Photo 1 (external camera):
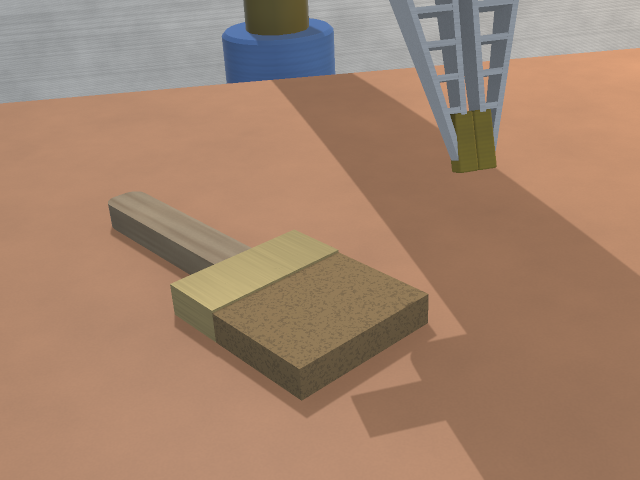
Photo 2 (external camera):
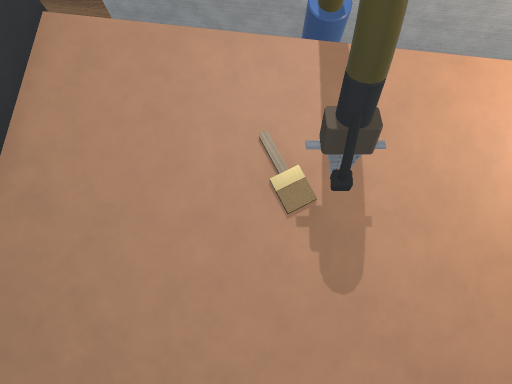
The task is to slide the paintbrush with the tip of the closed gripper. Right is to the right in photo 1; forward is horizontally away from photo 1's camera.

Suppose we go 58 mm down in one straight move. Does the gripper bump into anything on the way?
Yes.
